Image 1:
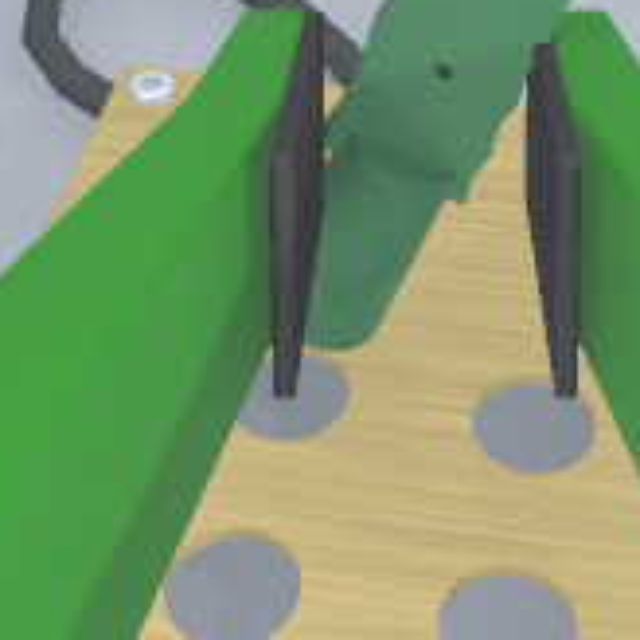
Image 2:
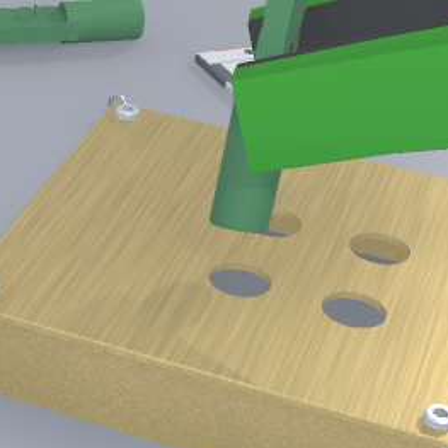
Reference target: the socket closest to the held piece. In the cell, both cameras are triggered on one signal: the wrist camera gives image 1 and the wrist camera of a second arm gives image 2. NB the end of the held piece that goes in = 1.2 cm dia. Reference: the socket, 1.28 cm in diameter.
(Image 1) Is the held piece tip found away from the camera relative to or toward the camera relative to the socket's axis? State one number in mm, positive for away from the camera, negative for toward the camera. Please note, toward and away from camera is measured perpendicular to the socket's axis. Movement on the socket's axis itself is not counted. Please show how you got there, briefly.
Image 1: tip at (324, 306), socket at (289, 391)
Image 2: tip at (238, 226), socket at (240, 279)
Let g be the gap along the axis, d the offset away from image 1's camera, and s the offset to the right in image 1
s ≈ 4.1 mm
In image 1 it looks 8.0 mm out along the axis: 0.66 g + 0.75 d - 0.01 s = 8.0
In image 2 it looks 10.2 mm out along the axis: 0.85 g - 0.05 d + 0.52 s = 10.2
Solving: g = 9.6 mm, d = 2.3 mm
So: +2.3
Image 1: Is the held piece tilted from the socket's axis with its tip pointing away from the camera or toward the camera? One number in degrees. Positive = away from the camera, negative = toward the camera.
+3
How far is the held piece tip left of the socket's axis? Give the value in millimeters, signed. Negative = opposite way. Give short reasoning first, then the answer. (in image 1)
Tip at (324, 306), socket at (289, 391)
Gap along the axis ≈ 9.7 mm
Pushed straight in, it lands at (326, 372)
Its miss has a component of 38.7 px right
Scale that way ≈ 9.54 px/mm
Offset = 38.7 / 9.54 = 4.1 mm
So: -4.1
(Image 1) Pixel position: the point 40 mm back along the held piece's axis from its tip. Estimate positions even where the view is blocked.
(467, 14)
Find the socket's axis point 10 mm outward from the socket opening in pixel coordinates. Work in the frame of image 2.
(249, 236)
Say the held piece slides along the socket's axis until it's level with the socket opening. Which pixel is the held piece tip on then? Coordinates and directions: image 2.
(229, 267)
